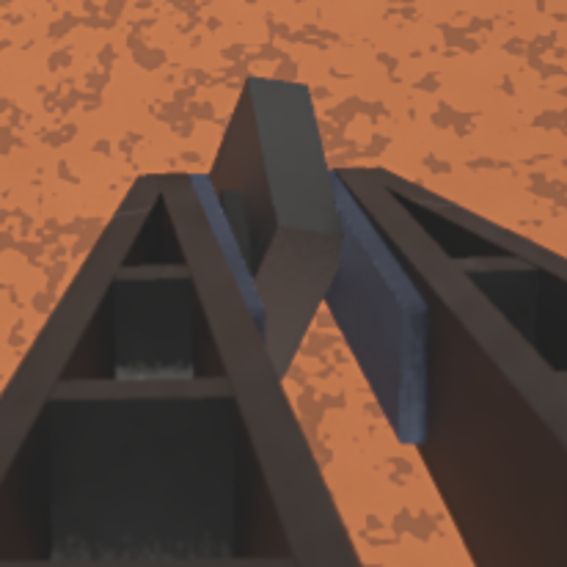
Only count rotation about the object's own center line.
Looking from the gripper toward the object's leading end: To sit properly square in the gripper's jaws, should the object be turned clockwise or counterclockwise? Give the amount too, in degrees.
Counterclockwise, 14 deg

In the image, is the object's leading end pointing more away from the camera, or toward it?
Away
